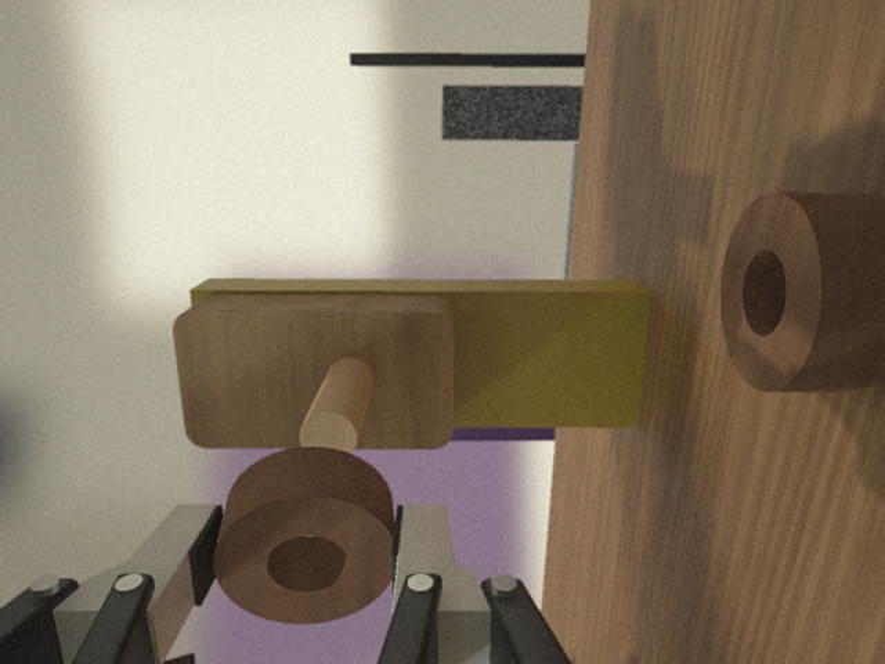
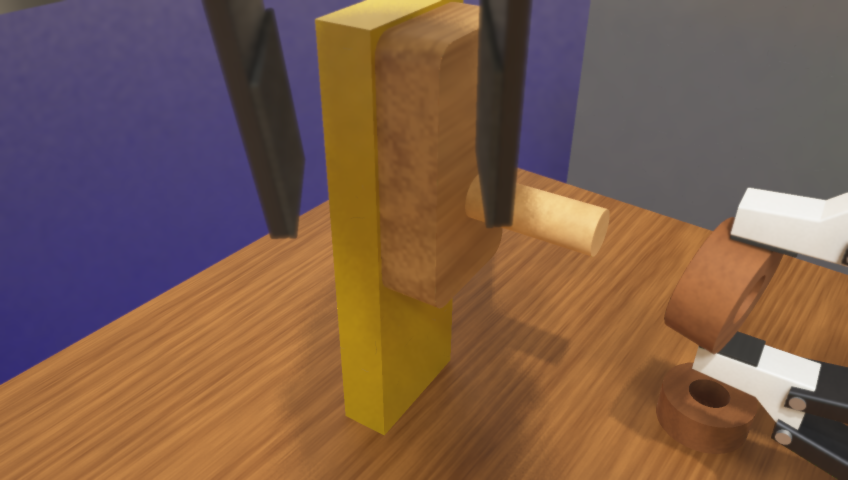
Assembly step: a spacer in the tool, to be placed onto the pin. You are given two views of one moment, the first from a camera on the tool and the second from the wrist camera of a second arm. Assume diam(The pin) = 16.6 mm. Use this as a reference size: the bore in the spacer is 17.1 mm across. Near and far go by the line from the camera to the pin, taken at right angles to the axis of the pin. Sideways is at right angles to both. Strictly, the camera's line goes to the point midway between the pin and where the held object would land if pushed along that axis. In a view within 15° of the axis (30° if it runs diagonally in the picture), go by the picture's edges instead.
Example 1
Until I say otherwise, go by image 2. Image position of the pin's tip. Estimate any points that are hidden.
(600, 233)
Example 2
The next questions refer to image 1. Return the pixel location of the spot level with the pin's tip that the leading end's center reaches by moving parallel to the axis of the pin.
(334, 445)
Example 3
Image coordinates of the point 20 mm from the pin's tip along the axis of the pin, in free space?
(314, 473)
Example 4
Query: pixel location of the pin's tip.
(328, 438)
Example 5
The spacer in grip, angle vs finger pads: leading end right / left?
Left
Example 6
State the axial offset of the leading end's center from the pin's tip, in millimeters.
33.4
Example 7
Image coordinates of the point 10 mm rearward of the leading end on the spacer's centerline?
(309, 542)
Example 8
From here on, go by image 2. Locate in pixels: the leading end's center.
(699, 272)
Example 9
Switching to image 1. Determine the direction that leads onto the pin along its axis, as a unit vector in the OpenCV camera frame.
[0.00, -0.29, 0.96]
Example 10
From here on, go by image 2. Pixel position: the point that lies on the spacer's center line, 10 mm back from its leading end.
(729, 288)
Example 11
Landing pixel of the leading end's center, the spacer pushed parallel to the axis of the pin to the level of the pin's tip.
(597, 240)
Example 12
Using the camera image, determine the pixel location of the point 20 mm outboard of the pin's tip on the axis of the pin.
(660, 251)
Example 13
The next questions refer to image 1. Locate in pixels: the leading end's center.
(311, 510)
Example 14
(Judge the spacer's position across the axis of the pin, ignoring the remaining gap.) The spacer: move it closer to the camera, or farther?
Closer
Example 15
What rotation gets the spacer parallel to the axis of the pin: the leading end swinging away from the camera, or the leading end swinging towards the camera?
Away
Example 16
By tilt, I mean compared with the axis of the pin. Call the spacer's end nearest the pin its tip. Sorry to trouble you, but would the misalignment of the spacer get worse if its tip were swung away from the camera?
No
